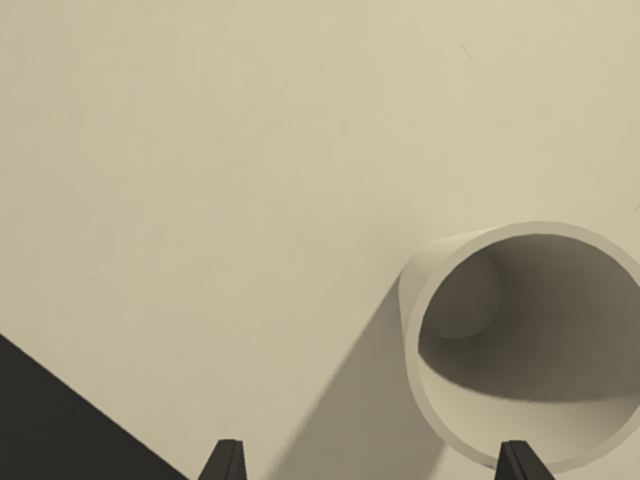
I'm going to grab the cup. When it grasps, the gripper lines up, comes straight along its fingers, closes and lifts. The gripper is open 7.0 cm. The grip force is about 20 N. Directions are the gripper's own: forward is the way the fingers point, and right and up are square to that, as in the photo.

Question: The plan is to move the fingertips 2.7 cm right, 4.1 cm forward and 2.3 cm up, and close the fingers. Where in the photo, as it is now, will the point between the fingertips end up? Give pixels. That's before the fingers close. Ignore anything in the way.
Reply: (440, 311)

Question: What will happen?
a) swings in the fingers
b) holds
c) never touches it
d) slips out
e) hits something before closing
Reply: b

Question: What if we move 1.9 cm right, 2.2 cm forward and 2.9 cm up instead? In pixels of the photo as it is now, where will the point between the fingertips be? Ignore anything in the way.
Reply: (432, 328)
